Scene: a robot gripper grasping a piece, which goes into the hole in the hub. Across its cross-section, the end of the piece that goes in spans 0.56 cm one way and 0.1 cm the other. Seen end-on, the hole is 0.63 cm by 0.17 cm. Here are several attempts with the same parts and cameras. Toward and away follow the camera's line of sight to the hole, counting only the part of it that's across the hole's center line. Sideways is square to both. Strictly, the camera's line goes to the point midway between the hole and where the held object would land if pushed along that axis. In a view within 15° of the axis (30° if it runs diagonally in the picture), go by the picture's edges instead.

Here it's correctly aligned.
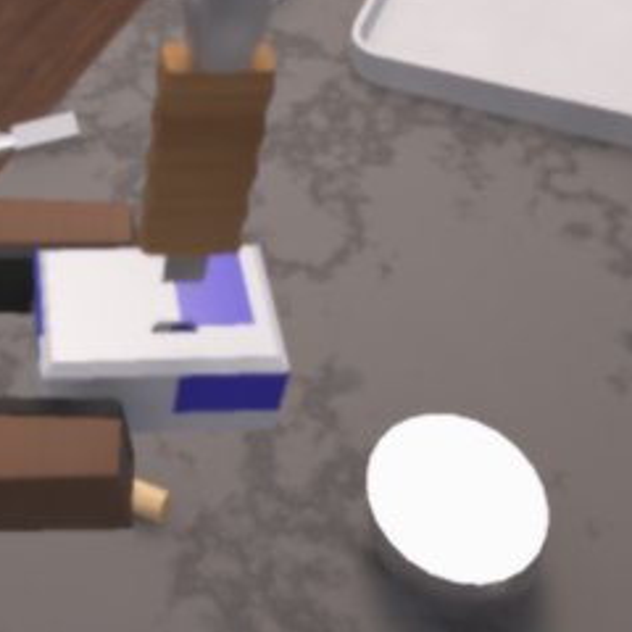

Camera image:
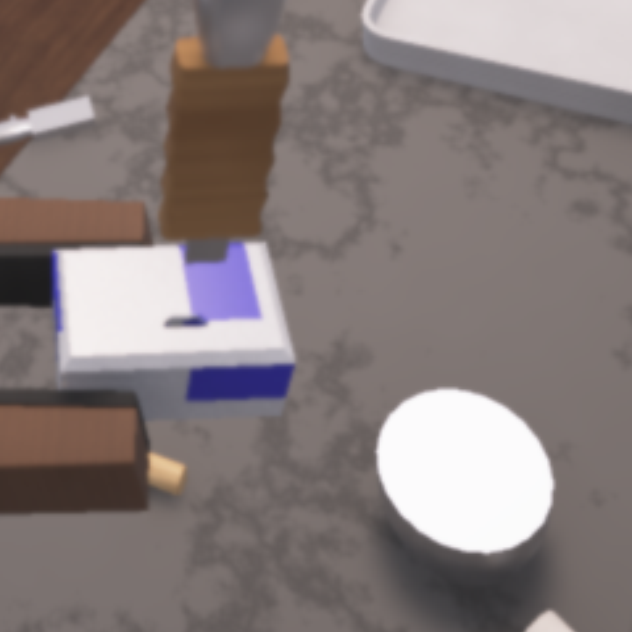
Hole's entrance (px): (185,321)
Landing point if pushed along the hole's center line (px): (192,333)

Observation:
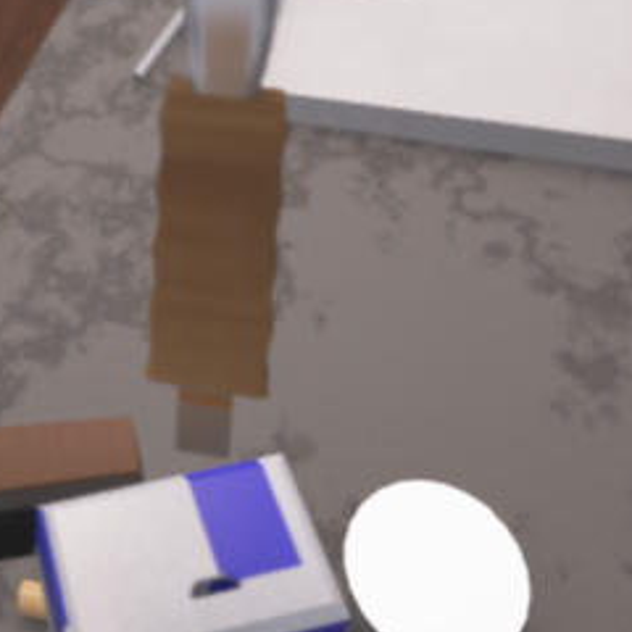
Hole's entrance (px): (214,585)
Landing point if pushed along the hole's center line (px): (179,557)

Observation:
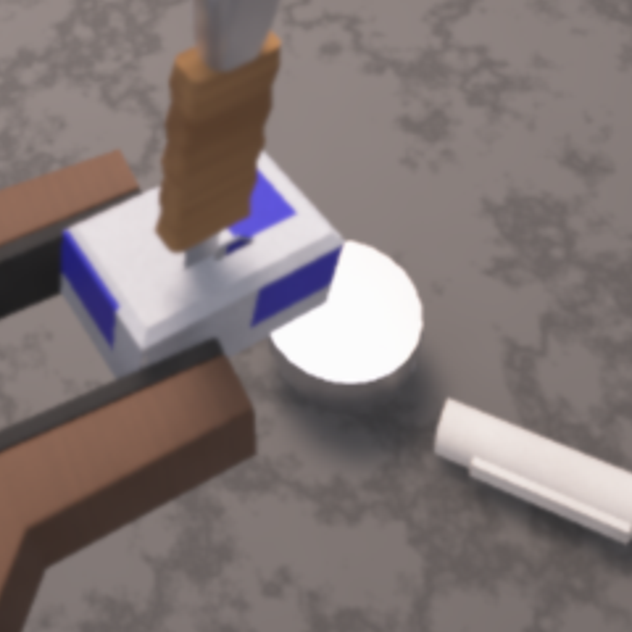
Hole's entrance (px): (232,245)
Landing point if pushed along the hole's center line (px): (197,260)

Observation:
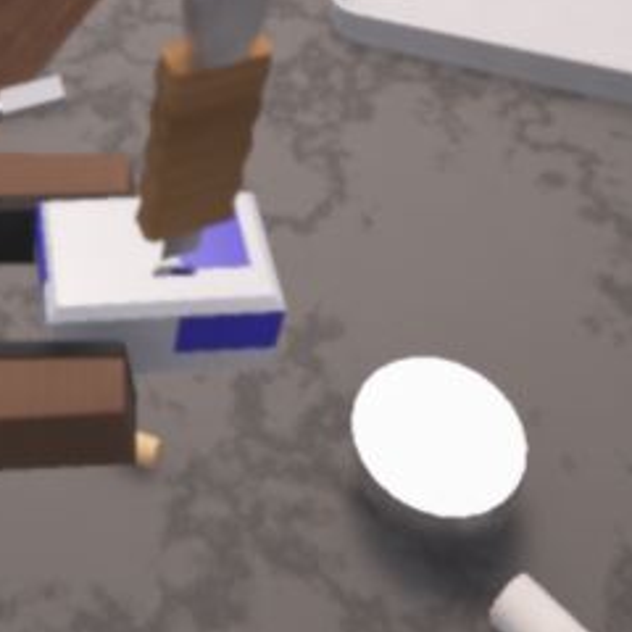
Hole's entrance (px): (174,270)
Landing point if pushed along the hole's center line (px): (171,292)

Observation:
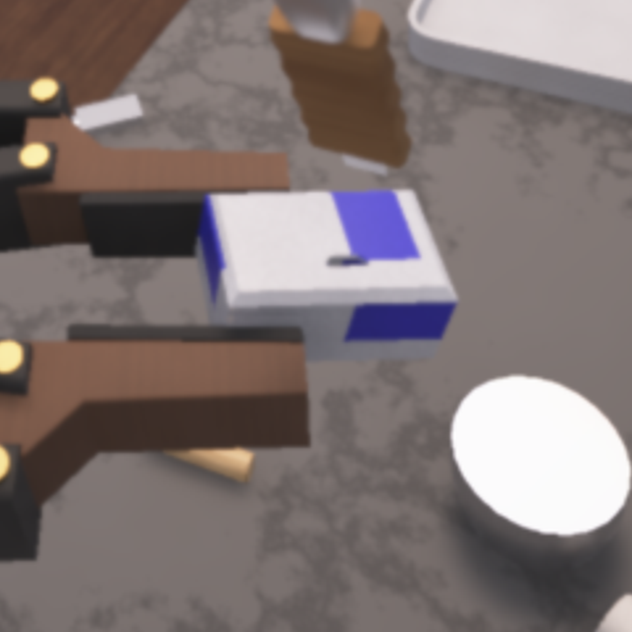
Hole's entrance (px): (346,260)
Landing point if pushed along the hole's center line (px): (341,249)

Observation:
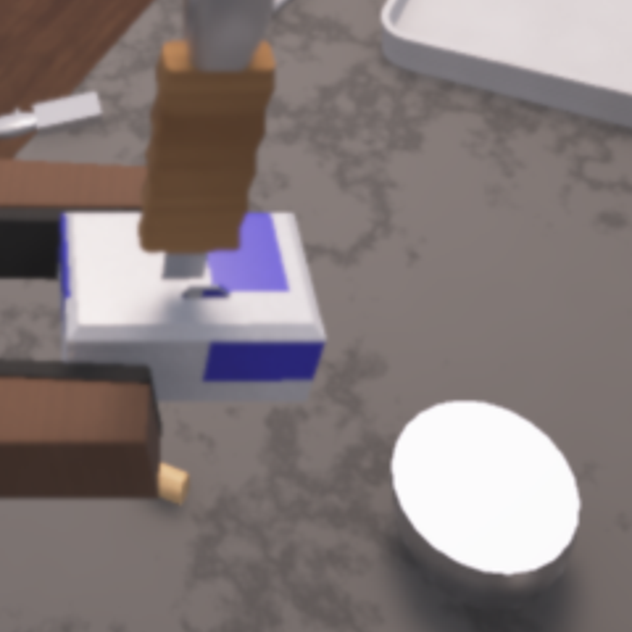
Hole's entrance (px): (205,291)
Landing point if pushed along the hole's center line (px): (179,286)

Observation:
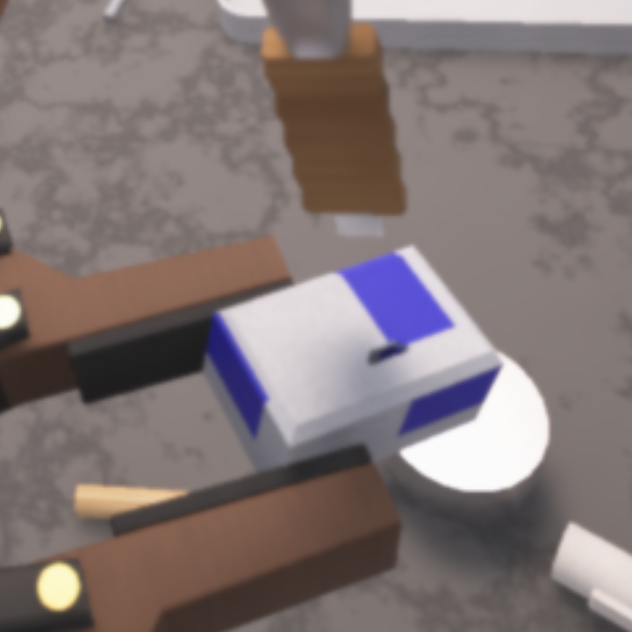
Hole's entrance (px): (387,351)
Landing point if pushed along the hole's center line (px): (342,292)
